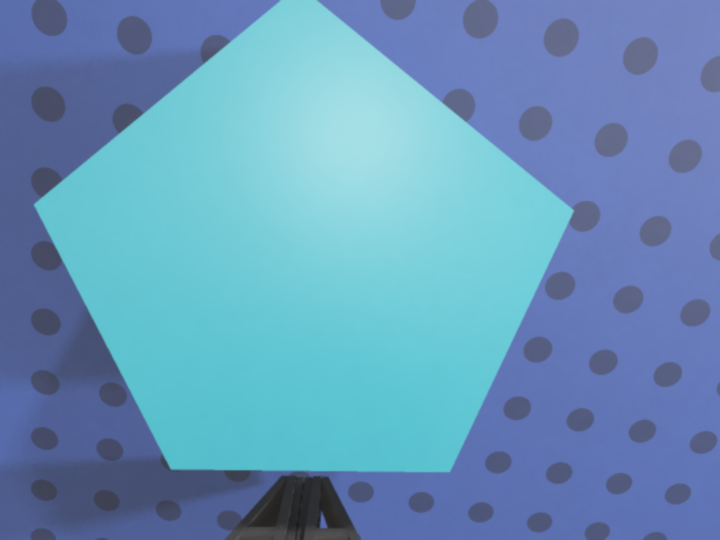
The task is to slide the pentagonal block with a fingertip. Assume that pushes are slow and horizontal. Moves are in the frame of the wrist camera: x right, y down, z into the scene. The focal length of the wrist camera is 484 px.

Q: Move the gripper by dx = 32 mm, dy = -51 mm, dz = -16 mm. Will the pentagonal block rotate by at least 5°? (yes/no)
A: yes

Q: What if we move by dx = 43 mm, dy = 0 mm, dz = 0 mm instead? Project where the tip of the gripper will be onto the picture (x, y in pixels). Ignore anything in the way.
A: (511, 491)
